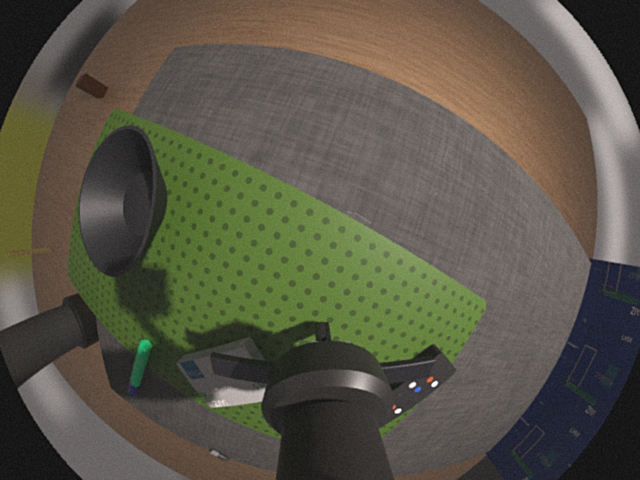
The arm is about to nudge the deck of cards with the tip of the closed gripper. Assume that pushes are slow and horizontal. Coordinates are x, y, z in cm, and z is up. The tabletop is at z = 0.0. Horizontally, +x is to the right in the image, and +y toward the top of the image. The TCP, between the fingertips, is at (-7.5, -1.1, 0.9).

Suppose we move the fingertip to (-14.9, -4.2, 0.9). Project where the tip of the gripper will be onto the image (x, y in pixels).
(239, 354)

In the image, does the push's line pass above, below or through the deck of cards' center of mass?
Above it

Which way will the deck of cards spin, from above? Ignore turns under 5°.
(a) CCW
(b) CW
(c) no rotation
a

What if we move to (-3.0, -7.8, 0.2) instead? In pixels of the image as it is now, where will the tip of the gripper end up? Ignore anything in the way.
(367, 379)
